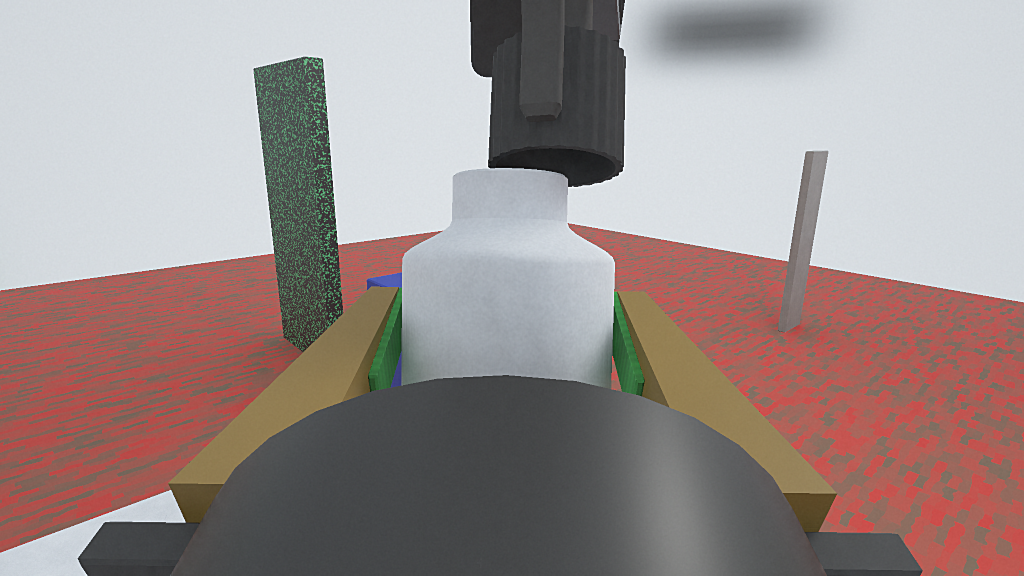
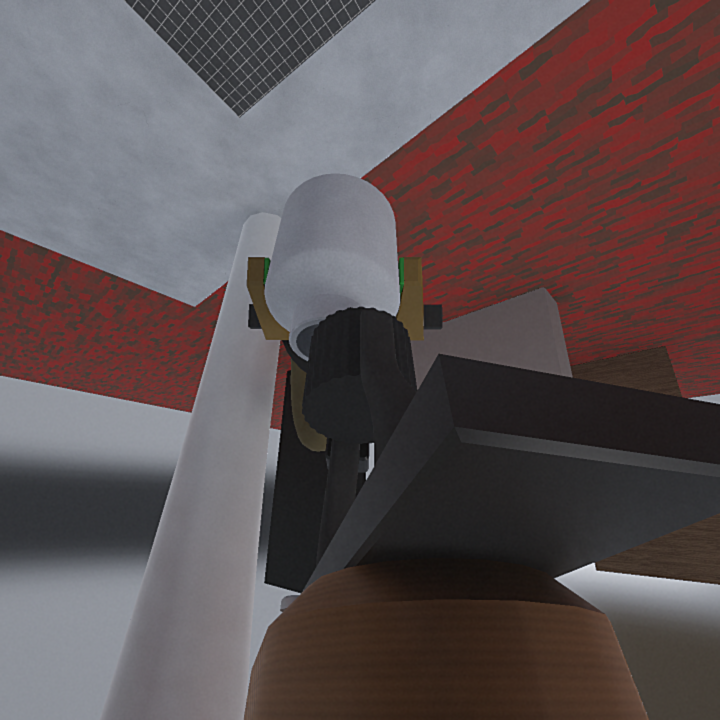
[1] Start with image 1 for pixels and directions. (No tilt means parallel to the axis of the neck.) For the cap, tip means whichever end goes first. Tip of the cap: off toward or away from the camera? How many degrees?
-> Toward, 9°

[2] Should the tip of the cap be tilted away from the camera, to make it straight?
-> Yes

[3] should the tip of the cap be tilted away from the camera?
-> yes

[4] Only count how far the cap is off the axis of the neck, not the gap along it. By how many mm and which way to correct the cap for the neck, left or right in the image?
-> 10.3 mm left

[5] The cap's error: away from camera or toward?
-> Away from the camera.

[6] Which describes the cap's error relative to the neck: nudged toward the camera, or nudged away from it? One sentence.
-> It's nudged away from the camera.
